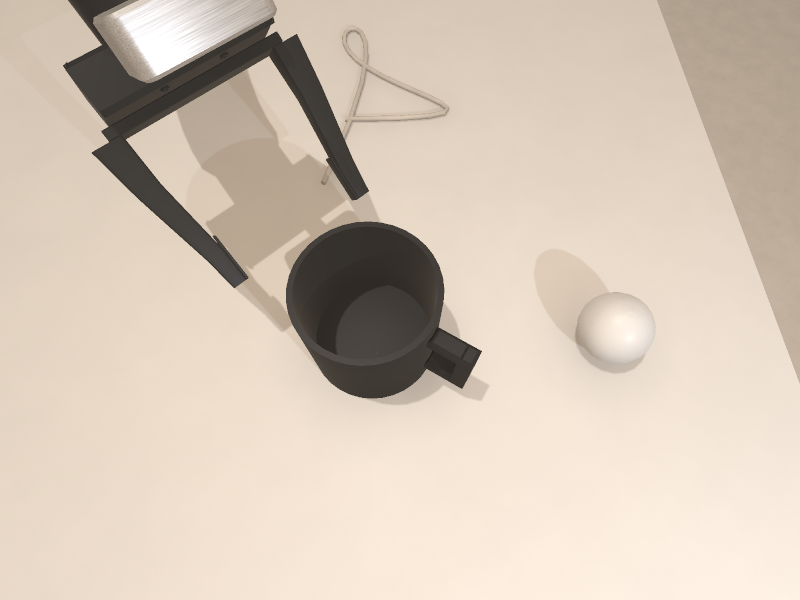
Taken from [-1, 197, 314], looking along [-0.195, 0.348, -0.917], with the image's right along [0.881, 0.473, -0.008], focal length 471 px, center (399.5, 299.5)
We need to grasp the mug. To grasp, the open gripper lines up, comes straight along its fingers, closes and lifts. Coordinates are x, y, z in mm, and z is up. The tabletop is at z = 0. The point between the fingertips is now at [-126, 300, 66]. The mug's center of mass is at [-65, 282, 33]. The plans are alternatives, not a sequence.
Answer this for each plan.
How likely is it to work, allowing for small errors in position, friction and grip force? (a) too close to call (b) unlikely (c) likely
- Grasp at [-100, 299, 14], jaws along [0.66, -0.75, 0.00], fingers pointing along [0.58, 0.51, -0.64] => b
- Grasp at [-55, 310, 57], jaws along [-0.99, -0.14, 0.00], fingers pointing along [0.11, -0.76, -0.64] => b
